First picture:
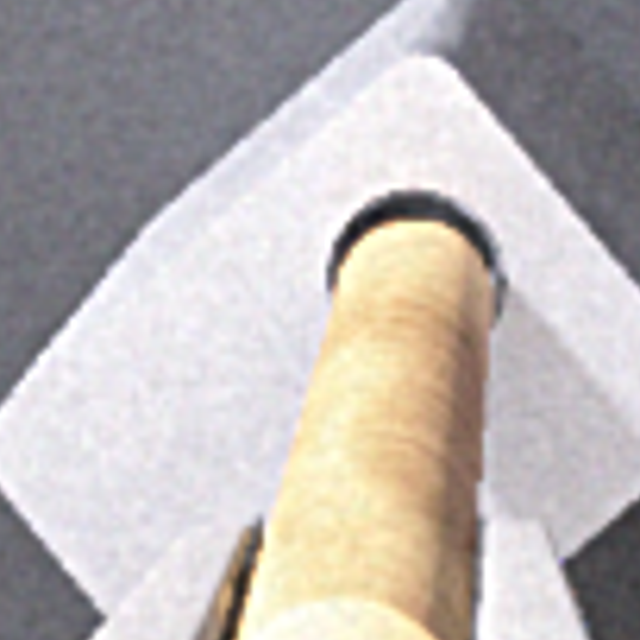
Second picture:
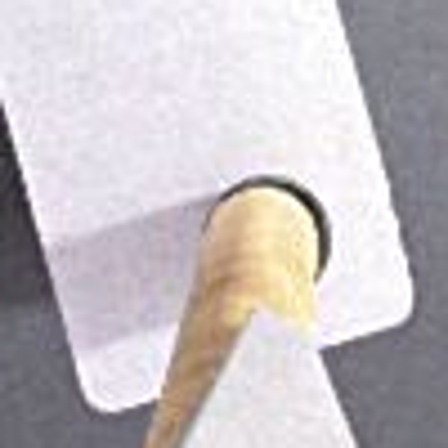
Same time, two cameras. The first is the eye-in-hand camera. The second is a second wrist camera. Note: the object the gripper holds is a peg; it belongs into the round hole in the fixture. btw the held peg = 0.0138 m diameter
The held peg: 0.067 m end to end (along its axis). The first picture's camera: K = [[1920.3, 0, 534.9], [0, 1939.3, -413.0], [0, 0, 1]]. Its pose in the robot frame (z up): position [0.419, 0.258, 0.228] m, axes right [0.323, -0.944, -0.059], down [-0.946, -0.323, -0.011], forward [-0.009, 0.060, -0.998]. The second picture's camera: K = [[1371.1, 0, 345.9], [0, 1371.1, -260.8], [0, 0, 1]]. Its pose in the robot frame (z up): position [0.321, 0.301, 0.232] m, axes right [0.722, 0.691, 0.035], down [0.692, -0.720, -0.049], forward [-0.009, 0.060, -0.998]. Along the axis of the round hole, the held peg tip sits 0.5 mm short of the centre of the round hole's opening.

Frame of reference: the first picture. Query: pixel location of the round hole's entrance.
[416, 279]
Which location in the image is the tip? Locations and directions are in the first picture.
[416, 291]
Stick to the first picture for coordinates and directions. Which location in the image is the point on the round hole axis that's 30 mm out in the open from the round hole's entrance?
[367, 420]
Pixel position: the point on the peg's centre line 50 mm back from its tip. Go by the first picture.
[367, 580]
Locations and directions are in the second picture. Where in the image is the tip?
[261, 238]
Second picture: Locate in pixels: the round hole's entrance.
[268, 239]
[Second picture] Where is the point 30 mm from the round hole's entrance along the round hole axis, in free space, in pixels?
[261, 330]
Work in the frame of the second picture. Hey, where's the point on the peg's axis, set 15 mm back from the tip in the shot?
[253, 285]
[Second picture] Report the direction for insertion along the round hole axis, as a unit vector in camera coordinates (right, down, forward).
[-0.04, 0.05, 1.00]
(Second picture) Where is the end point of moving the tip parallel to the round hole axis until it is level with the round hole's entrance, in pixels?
[261, 236]
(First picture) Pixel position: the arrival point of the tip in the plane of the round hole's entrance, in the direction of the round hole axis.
[416, 289]
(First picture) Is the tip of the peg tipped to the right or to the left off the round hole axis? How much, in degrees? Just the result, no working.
left, 3 deg
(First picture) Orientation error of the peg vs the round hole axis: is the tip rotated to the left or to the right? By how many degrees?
left, 3 deg
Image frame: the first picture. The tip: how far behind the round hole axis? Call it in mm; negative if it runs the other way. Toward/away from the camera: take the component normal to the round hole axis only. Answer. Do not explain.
+0.8
